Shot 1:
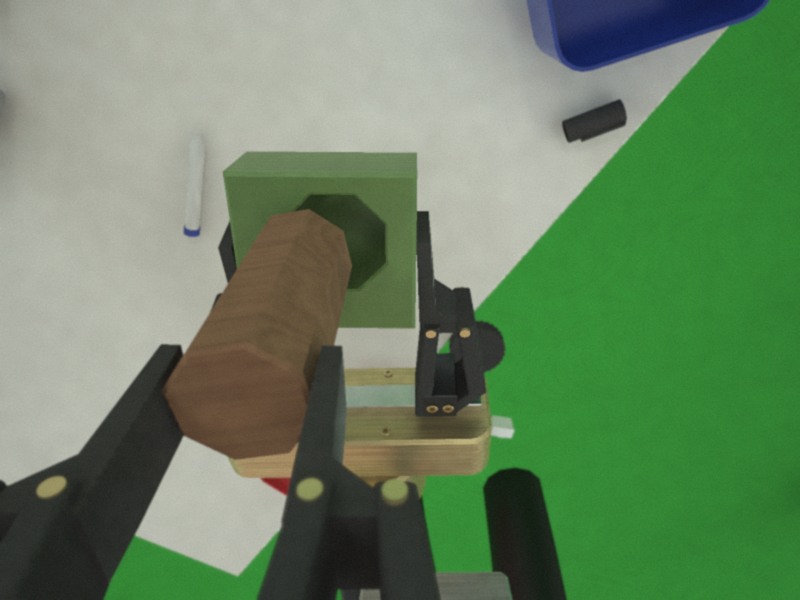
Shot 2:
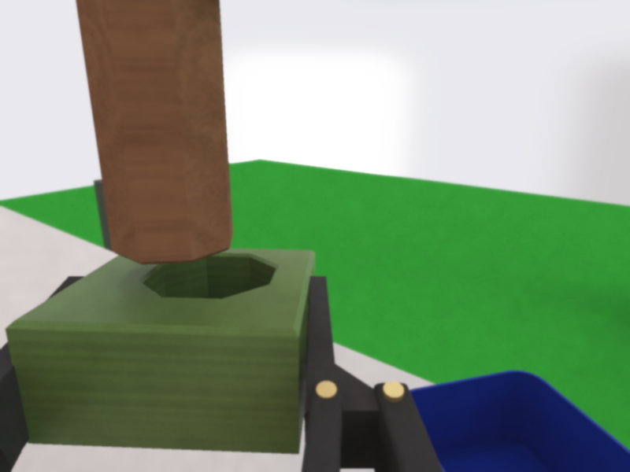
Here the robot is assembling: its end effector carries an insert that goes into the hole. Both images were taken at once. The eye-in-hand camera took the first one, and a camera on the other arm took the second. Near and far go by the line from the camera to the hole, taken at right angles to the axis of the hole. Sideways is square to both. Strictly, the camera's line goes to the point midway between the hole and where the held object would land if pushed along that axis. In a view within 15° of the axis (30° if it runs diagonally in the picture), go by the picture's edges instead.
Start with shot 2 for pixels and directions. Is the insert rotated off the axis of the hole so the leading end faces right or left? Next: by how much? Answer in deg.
1° right

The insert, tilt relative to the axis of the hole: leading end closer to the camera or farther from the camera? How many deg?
2° farther

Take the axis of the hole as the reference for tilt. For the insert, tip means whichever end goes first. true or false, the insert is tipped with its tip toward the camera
false

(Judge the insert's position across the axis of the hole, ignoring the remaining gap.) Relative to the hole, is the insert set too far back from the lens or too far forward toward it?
Too far back from the lens, 3.2 mm.

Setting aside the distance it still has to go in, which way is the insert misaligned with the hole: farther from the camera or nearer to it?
Farther
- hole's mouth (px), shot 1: (335, 244)
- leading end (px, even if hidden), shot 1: (303, 254)
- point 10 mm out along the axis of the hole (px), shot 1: (331, 254)
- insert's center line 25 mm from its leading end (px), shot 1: (290, 285)
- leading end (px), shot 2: (176, 245)
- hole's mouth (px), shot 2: (212, 272)
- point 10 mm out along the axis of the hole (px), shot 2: (210, 242)
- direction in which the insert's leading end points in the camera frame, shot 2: [-0.01, 0.95, 0.30]
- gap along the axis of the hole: 8.9 mm
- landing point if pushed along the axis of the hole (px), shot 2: (179, 271)
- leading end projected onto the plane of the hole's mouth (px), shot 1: (307, 245)
